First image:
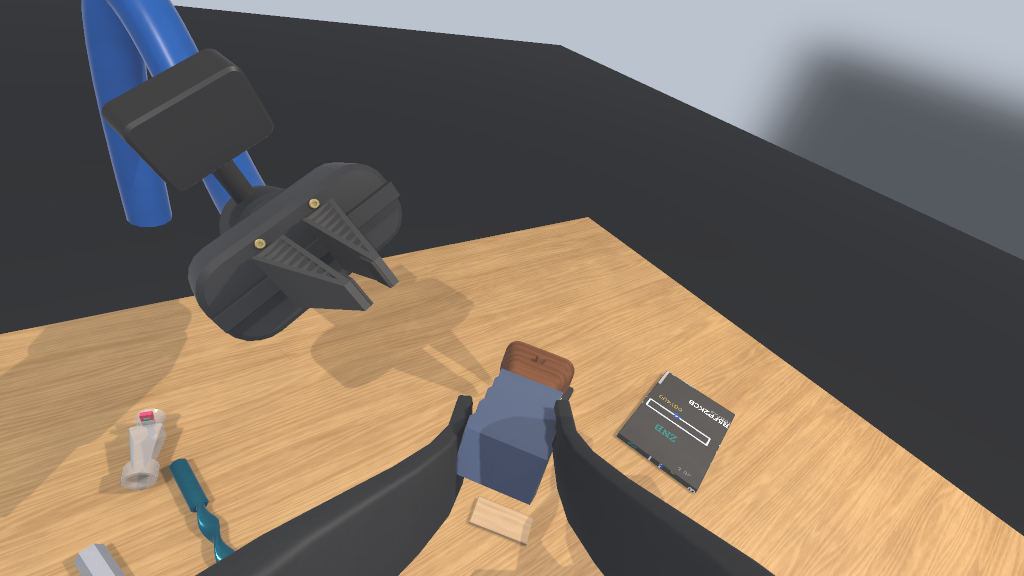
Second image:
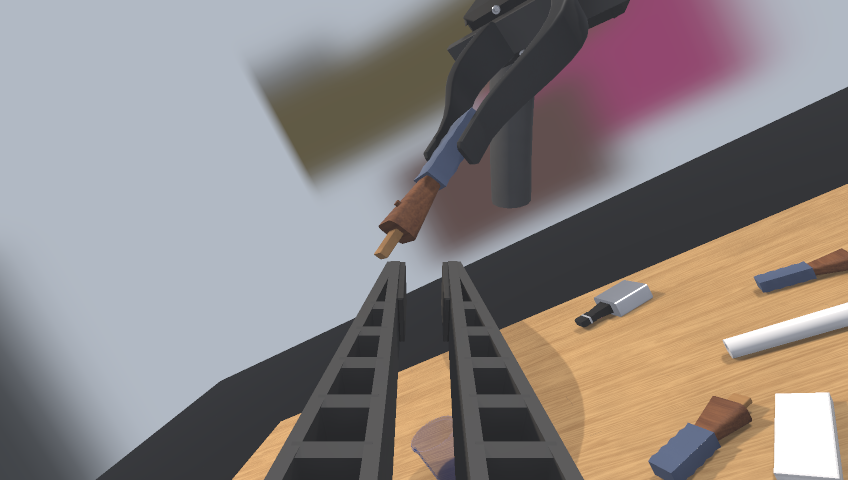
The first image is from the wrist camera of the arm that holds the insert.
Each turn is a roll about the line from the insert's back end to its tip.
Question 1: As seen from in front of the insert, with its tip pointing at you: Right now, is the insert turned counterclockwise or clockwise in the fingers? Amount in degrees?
Counterclockwise, 17°
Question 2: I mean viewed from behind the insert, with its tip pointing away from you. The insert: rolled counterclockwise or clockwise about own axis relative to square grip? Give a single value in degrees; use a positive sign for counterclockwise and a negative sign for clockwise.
-17
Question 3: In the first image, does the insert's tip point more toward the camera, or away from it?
Away
